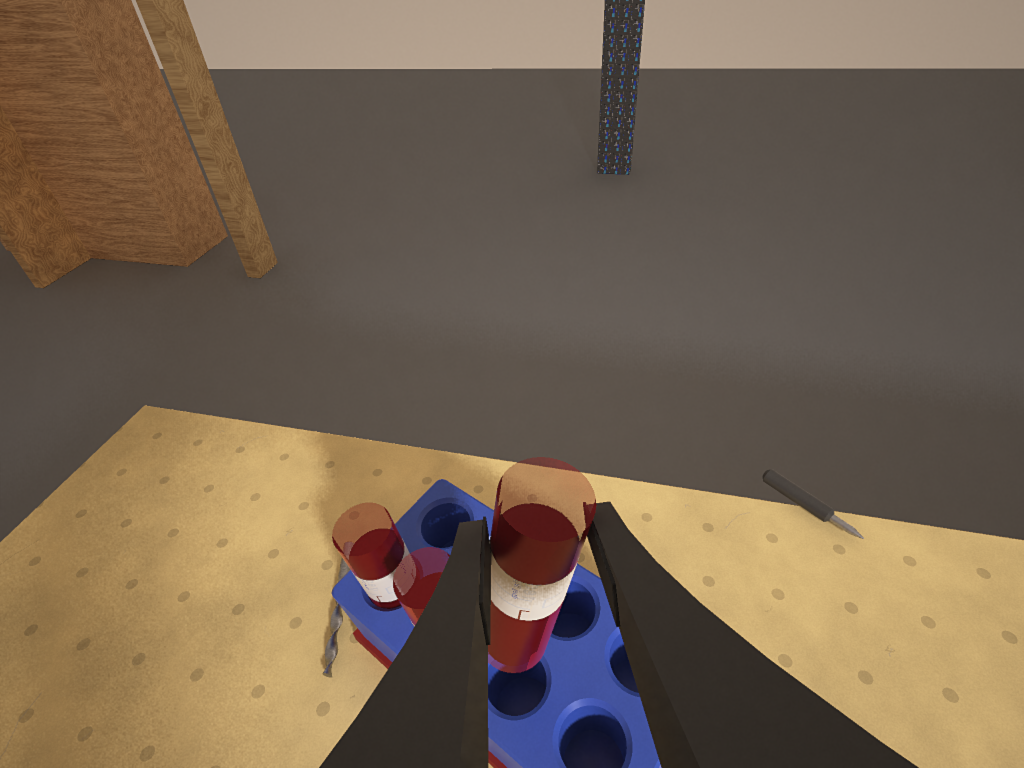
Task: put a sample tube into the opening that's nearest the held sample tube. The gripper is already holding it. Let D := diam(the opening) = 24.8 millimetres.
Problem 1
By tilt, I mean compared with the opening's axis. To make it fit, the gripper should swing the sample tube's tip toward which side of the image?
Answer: Right
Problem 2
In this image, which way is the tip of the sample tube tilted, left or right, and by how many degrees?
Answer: Left, 12 degrees
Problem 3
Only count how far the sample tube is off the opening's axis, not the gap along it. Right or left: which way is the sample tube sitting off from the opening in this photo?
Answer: right
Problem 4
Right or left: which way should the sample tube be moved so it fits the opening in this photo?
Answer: left
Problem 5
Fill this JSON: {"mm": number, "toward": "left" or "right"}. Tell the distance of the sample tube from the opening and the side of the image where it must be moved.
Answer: {"mm": 3.7, "toward": "left"}
